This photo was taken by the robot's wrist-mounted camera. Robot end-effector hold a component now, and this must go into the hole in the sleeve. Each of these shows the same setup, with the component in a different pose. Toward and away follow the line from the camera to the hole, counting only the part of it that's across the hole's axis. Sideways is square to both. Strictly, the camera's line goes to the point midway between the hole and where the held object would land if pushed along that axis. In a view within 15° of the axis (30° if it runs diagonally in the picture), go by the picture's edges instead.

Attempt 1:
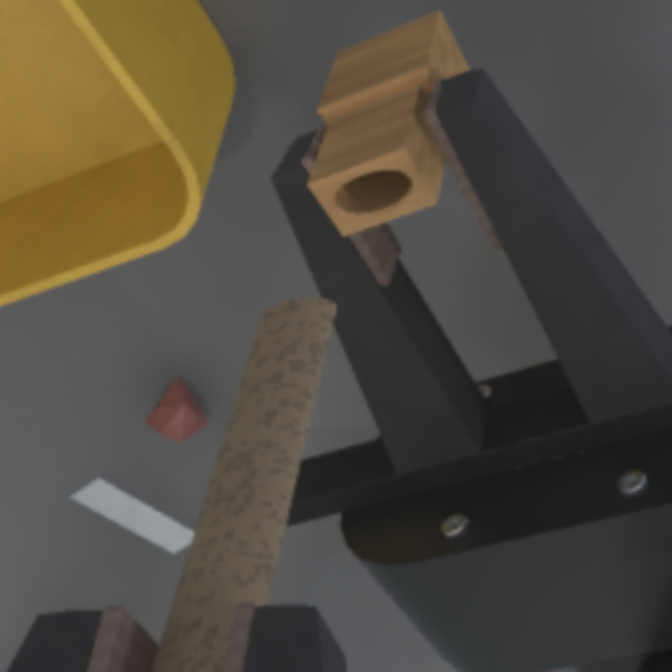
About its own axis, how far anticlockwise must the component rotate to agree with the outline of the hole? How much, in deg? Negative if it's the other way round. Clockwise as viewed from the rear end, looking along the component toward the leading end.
9

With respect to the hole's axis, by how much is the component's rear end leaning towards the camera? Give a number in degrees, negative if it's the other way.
2

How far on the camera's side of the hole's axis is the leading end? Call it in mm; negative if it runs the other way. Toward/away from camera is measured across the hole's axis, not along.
-7.0

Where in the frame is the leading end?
(298, 312)

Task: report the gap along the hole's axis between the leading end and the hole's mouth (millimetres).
19.7 mm

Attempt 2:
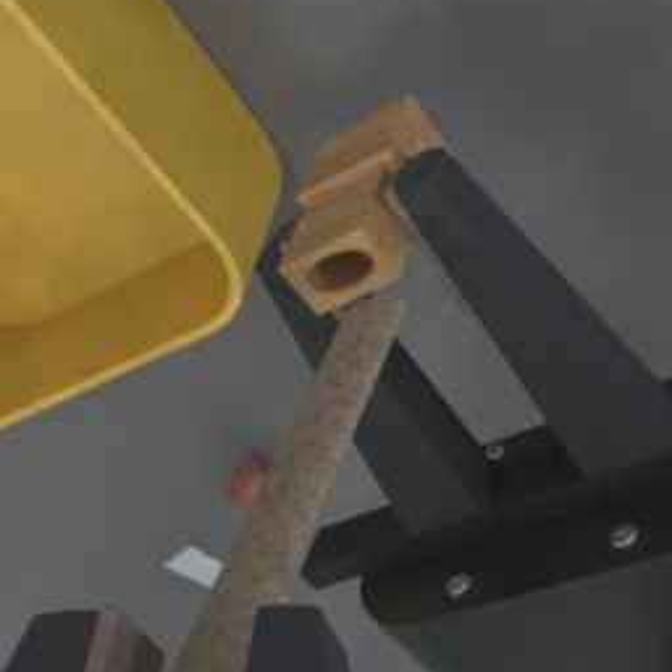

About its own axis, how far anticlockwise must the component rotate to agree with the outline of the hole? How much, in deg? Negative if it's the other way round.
0

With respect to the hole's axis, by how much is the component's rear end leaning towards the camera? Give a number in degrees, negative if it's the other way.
-4

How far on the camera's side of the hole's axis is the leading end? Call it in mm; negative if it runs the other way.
9.6

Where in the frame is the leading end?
(375, 312)

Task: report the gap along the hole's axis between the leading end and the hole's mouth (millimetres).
16.1 mm

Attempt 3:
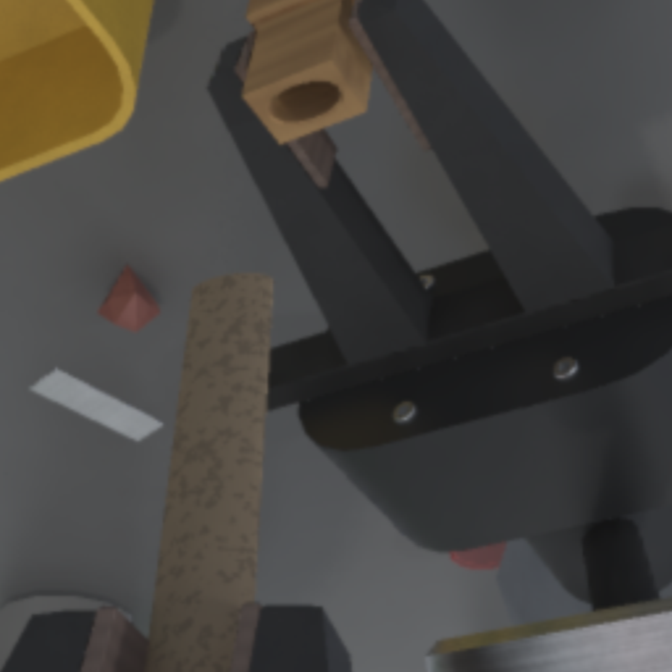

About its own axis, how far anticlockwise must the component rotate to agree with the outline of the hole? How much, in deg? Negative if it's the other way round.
15

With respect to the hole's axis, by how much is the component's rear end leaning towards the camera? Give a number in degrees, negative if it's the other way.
6

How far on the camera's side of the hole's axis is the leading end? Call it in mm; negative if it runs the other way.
0.2

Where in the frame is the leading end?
(232, 286)

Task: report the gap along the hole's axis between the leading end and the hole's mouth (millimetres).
38.2 mm

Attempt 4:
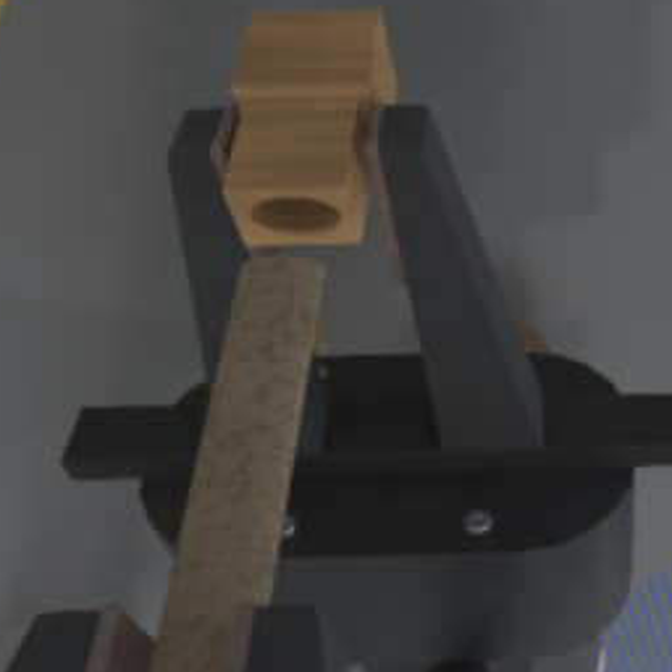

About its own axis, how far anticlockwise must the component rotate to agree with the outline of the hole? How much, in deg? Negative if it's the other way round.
0

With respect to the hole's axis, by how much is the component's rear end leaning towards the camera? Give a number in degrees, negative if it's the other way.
0

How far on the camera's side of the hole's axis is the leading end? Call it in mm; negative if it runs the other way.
0.0

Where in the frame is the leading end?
(283, 268)

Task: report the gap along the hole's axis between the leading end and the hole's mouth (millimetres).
9.1 mm
